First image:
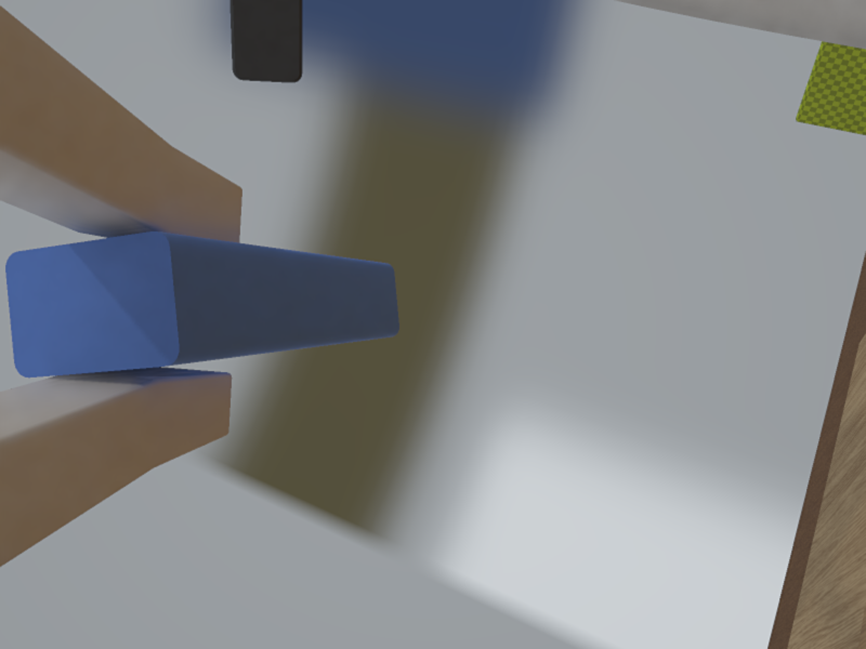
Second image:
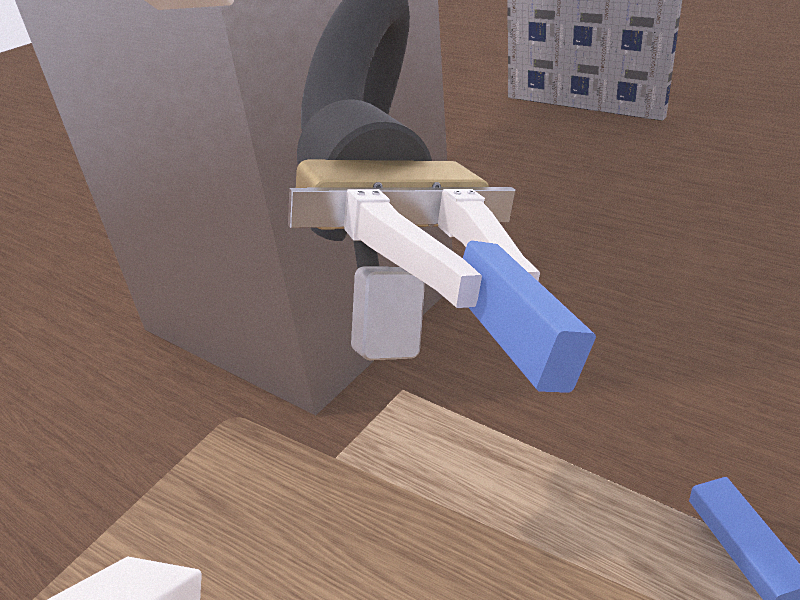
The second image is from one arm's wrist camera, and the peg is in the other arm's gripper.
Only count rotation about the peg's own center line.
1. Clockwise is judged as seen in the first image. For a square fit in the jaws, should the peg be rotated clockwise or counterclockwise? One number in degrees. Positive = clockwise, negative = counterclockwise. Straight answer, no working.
8
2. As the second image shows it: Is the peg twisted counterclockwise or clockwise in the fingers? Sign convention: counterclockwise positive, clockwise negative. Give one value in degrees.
-8
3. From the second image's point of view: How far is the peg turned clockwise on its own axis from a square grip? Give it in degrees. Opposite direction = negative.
8
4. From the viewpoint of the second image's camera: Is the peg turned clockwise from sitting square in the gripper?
Yes
